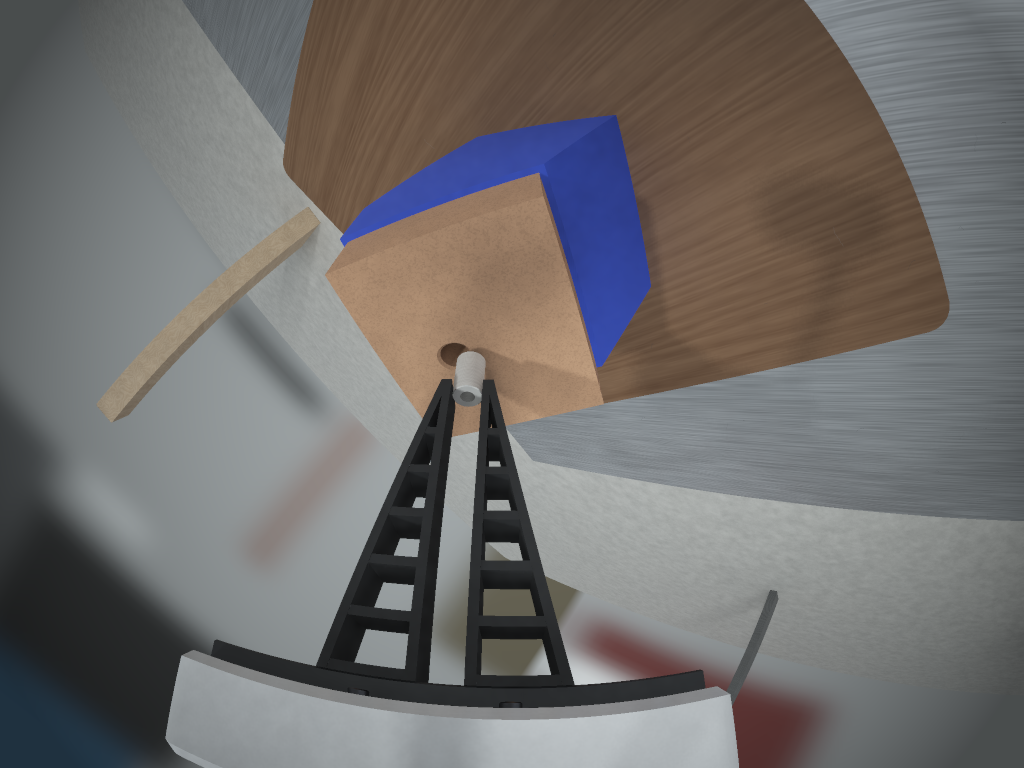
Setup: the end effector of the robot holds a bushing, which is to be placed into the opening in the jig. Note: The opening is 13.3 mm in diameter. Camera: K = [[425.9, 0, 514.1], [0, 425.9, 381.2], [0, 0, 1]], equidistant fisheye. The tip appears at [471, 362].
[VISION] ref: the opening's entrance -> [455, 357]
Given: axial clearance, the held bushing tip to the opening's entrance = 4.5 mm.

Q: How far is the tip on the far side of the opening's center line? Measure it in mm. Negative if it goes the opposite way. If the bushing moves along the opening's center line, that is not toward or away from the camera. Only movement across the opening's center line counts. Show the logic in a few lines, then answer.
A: Tip at [471, 362], opening at [455, 357]
Gap along the axis ≈ 4.5 mm
Pushed straight in, it lands at [472, 355]
Its miss has a component of 4.1 px toward the camera
Scale that way ≈ 1.78 px/mm
Offset = 4.1 / 1.78 = 2.3 mm
So: -2.3
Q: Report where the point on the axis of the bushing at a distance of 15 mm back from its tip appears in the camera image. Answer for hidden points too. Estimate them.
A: [468, 388]
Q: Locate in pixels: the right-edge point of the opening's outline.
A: [470, 359]
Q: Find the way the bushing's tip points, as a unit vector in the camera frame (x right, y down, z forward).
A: [0.00, -0.70, 0.71]
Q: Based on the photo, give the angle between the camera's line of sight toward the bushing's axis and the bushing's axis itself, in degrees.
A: 42°
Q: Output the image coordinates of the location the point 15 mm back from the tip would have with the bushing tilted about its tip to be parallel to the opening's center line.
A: [468, 387]
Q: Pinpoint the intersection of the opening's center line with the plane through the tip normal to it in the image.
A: [454, 364]
